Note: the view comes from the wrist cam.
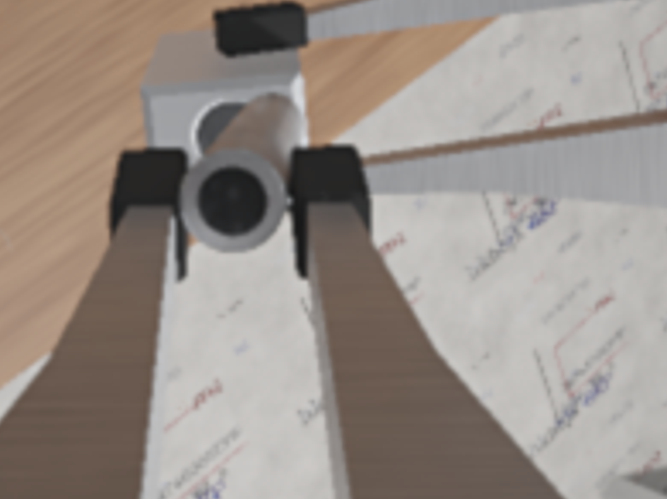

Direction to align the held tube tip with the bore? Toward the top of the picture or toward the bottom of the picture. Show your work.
Leading end at [272, 124], bore at [231, 137]
Gap along the axis ≈ 6.2 mm
Pushed straight in, it lands at [271, 117]
Its miss has a component of 19.7 px toward the top of the picture
Scale that way ≈ 4.65 px/mm
Offset = 19.7 / 4.65 = 4.2 mm
Final answer: down
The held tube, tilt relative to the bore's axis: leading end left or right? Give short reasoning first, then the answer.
Leading end at [272, 124]
50 mm back along its center line: [259, 148]
If it were straight, that would be at [273, 194]
The difference has a component of 13.7 px left
At about 5.88 px/mm, that's 13.7 / 5.88 = 2.3 mm
Its tail end leans asin(2.3 / 50) = 3° that way, so its leading end points right
Final answer: right
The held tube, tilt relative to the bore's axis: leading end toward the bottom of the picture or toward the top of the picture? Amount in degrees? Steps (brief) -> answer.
Leading end at [272, 124]
50 mm back along its center line: [259, 148]
If it were straight, that would be at [273, 194]
The difference has a component of 44.5 px toward the top of the picture
At about 5.66 px/mm, that's 44.5 / 5.66 = 7.9 mm
Its tail end leans asin(7.9 / 50) = 9° that way, so its leading end points toward the bottom of the picture
Final answer: down, 9°
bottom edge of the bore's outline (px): [231, 173]
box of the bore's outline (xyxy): [194, 101, 268, 173]
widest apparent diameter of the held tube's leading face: 64 px
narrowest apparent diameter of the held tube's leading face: 64 px
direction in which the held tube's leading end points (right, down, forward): [0.06, -0.12, 0.99]
